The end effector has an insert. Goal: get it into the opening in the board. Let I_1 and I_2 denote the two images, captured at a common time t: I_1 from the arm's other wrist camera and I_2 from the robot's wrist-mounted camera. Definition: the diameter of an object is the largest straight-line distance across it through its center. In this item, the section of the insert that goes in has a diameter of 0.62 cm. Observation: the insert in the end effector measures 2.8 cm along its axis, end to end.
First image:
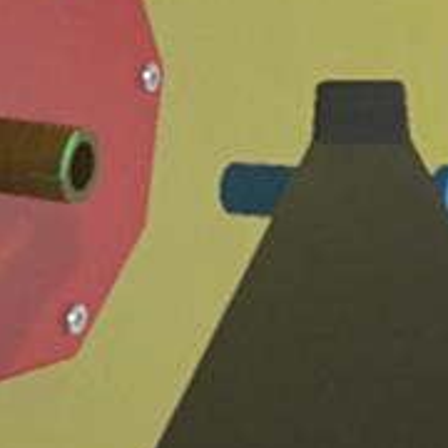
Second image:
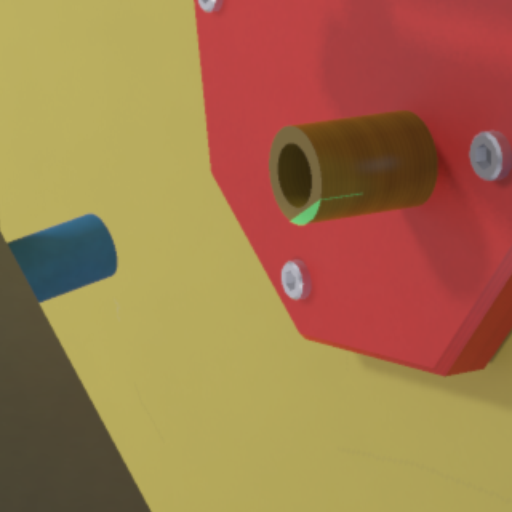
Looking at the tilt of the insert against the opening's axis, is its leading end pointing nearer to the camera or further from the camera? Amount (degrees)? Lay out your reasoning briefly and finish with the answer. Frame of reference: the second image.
If it were straight, the insert would be seen about 68° from end-on
It's seen about 66° from end-on
Its back end leans 68 - 66 = 2° nearer to the camera, so its leading end points further from the camera
Answer: Further, 2 degrees

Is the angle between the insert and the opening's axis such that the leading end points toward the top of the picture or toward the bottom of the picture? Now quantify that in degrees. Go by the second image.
Up, 10 degrees

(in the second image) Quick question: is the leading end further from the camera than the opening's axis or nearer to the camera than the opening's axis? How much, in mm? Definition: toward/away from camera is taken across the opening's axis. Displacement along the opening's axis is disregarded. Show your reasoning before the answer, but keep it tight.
The second image: leading end at (99, 244), opening at (294, 175)
The first image: leading end at (233, 188), opening at (82, 166)
Let g be the gap along the axis, d the offset away from the second image's camera, and s the offset downward in the second image
s ≈ 3.8 mm
In the second image it looks 18.2 mm out along the axis: 0.87 g + 0.49 d - 0.01 s = 18.2
In the first image it looks 0.1 mm across the axis (down is positive): -0.83 d - 0.55 s = 0.1
Solving: g = 22.4 mm, d = -2.6 mm
Answer: Nearer, 2.6 mm
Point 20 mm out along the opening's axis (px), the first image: (229, 187)
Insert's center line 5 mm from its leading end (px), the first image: (270, 191)
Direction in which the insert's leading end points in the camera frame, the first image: [-0.89, -0.04, 0.46]
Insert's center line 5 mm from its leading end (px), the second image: (52, 262)
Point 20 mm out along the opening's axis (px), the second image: (106, 203)
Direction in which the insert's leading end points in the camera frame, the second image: [0.90, -0.31, 0.30]
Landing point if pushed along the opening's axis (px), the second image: (313, 211)
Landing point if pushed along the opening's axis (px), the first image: (63, 164)

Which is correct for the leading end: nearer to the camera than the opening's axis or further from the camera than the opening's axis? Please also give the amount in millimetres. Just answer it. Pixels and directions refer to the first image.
Nearer, 4.6 mm
